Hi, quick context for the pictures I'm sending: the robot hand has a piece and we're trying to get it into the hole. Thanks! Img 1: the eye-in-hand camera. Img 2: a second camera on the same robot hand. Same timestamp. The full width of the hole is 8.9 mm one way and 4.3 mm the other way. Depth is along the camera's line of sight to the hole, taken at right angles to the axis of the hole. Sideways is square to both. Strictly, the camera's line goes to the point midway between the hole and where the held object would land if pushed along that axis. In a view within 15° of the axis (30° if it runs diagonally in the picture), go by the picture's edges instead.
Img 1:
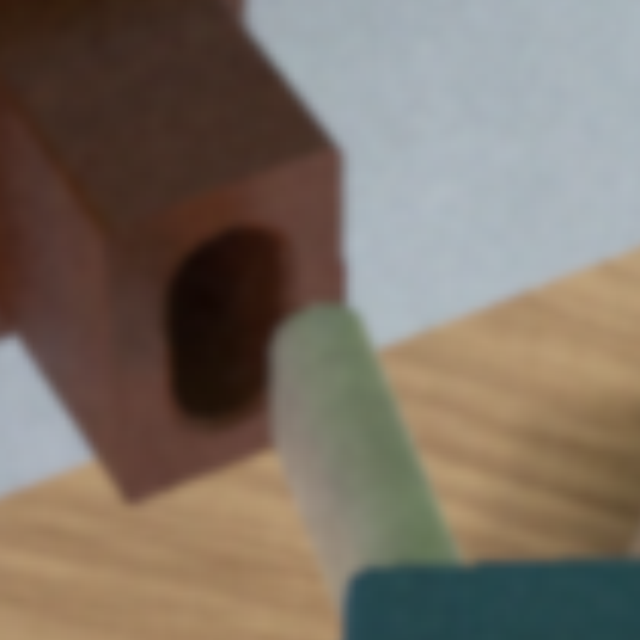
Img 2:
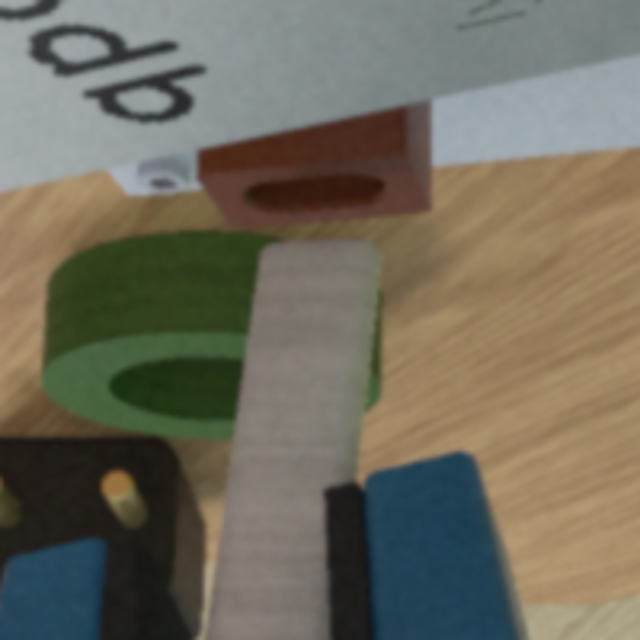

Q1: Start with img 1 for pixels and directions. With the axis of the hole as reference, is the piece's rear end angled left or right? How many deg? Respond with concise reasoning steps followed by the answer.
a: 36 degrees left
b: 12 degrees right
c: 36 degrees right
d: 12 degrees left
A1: Tip at (314, 374)
10 mm back along its center line: (405, 604)
If it were straight, that would be at (460, 576)
The difference has a component of 61.5 px left
At about 31.37 px/mm, that's 61.5 / 31.37 = 2.0 mm
Its rear end leans asin(2.0 / 10) = 12° that way, so its tip points right
So: d
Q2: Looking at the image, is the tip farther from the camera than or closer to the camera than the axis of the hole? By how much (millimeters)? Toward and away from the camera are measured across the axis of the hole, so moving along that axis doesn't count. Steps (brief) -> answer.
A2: Img 1: tip at (314, 374), hole at (231, 331)
Img 2: tip at (322, 249), hole at (315, 194)
Let g be the gap along the axis, d the offset away from img 1's camera, and s the offset to the right in img 1
s ≈ 1.4 mm
In img 1 it looks 2.8 mm out along the axis: 0.78 g + 0.63 d = 2.8
In img 2 it looks 0.5 mm across the axis (right is positive): -0.79 d + 0.62 s = 0.5
Solving: g = 3.2 mm, d = 0.5 mm
So: Farther, 0.5 mm
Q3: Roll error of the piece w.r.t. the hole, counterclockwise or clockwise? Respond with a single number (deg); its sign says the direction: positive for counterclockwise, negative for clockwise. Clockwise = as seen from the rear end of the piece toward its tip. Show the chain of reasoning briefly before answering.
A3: Across its tip, its midline runs from (280, 381) to (347, 366)
Matched to the hole, that would run from (280, 381) to (347, 366)
So it's rolled about 0°
So: 0
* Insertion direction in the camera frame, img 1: [-0.51, -0.67, 0.54]
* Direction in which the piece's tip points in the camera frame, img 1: [-0.33, -0.76, 0.56]
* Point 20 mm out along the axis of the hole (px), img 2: (310, 501)
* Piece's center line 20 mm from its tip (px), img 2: (284, 538)
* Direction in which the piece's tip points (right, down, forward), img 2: [0.12, -0.87, 0.47]
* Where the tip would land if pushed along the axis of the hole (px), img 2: (322, 203)
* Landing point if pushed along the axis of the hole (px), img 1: (270, 314)
